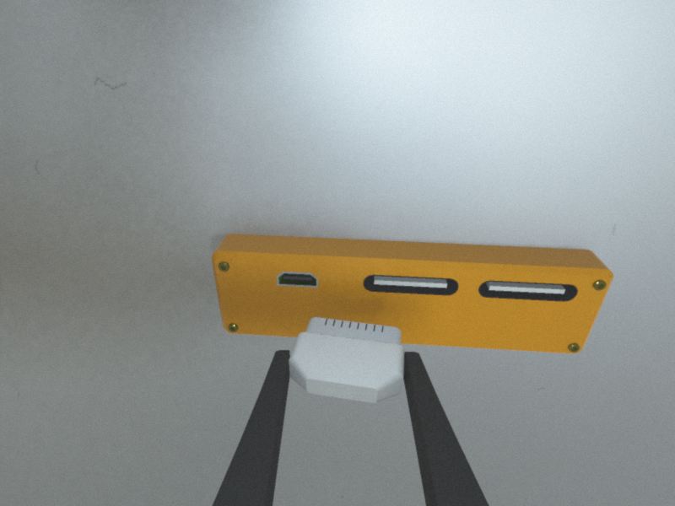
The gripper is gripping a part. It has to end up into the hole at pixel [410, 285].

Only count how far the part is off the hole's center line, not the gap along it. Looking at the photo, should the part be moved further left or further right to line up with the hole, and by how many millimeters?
Further right, 21.4 mm
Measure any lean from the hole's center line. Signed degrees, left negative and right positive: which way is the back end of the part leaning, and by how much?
-6°
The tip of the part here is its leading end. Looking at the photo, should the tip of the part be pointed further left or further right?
It should be pointed further left.
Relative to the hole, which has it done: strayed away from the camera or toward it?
away
